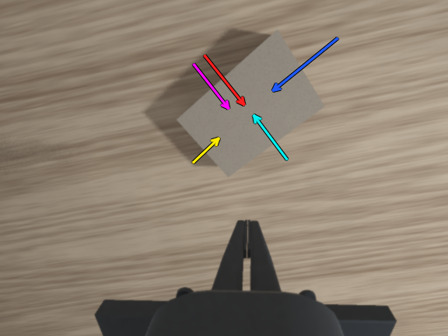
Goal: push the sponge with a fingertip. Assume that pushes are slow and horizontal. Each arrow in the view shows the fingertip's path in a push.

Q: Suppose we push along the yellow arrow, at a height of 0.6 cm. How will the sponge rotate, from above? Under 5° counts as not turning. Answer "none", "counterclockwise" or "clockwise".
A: none
